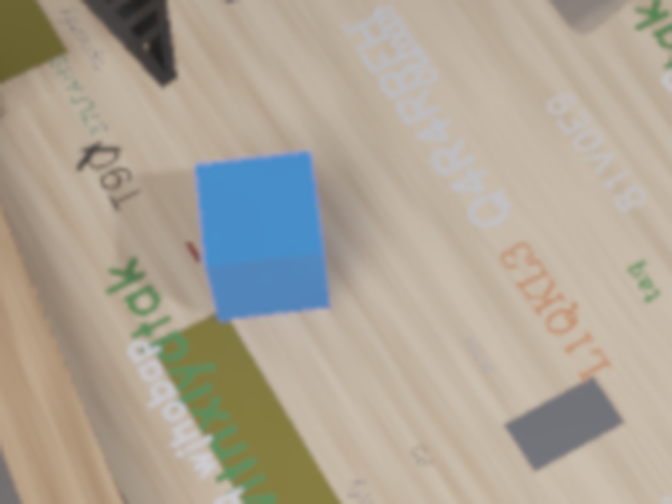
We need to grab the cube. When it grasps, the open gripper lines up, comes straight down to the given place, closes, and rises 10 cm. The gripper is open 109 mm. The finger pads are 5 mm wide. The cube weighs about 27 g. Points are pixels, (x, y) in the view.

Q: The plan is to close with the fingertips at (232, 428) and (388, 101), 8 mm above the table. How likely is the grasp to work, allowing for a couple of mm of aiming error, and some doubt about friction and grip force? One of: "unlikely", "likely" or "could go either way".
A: could go either way
